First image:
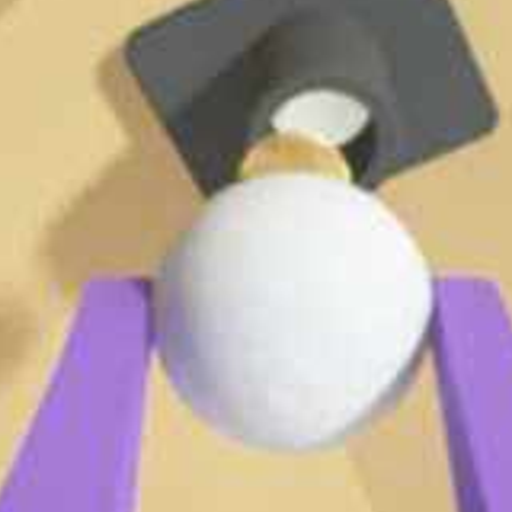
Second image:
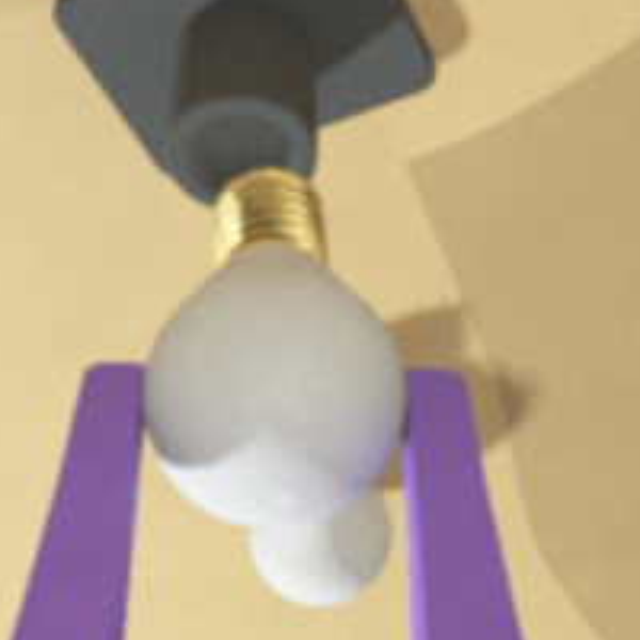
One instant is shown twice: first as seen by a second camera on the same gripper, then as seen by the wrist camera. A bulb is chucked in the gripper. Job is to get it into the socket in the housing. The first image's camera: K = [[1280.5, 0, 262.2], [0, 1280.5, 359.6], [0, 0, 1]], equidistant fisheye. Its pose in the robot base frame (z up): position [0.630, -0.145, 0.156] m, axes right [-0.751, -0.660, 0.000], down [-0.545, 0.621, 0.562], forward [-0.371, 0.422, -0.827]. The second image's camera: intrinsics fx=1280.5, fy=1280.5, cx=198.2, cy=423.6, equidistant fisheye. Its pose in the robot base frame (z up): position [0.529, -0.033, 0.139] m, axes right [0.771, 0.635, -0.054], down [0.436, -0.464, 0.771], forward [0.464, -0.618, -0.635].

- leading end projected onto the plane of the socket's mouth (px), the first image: (291, 144)
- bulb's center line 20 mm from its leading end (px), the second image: (273, 343)
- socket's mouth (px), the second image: (240, 158)
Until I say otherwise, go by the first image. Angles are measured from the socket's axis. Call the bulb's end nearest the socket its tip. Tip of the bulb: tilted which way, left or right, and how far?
1.6° to the right
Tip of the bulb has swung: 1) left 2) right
2
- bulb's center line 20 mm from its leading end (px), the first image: (292, 274)
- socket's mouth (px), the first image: (323, 142)
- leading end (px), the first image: (293, 179)
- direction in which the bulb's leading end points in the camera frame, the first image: [0.03, -0.56, 0.83]
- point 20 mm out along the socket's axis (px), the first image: (331, 227)
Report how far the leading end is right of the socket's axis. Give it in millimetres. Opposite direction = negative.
-3.5
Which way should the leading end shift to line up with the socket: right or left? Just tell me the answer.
right
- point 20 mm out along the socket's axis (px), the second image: (234, 280)
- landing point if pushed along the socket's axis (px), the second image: (271, 157)
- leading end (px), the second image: (270, 208)
